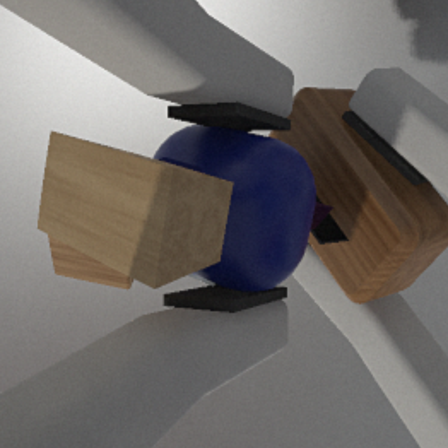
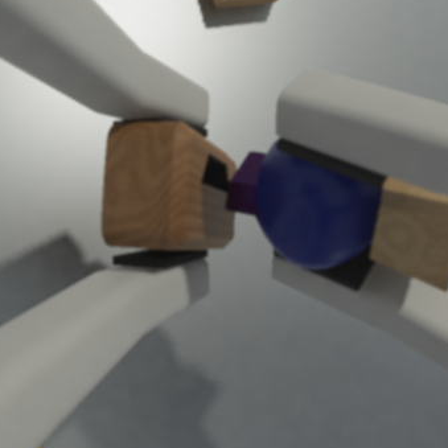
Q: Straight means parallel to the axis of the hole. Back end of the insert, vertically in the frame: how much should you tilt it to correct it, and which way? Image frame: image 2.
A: 10°, up
